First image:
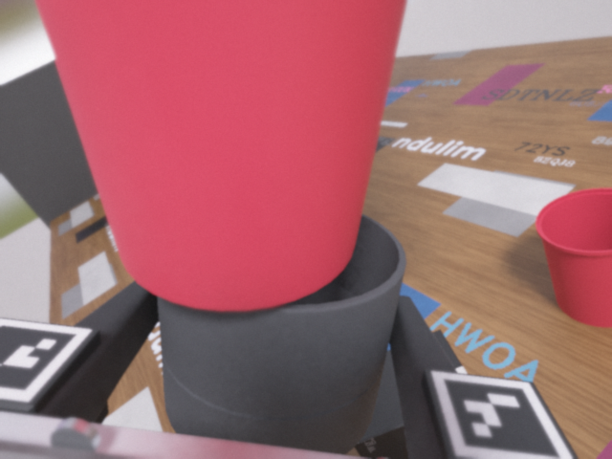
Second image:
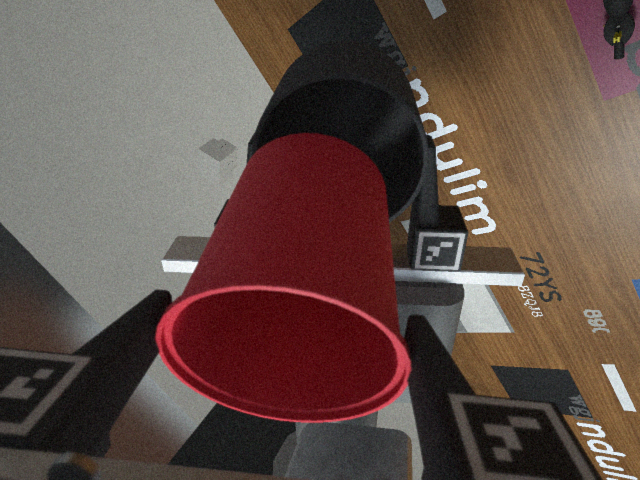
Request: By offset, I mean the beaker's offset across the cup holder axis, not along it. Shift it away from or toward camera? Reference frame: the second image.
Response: Toward

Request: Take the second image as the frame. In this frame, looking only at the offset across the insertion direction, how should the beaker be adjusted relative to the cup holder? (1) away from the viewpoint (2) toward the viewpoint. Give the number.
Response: 2

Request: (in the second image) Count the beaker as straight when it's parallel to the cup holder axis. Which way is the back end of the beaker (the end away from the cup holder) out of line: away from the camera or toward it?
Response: Away from the camera

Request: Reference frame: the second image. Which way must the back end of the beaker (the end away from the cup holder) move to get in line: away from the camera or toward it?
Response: Toward it

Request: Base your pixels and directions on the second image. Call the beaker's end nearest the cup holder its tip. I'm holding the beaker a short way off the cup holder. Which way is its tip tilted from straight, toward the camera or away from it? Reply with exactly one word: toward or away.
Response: toward

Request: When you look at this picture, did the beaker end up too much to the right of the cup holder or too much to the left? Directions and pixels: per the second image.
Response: left

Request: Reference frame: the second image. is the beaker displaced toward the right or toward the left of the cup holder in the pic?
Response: toward the left

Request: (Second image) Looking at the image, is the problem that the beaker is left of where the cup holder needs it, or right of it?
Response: It's left of it.
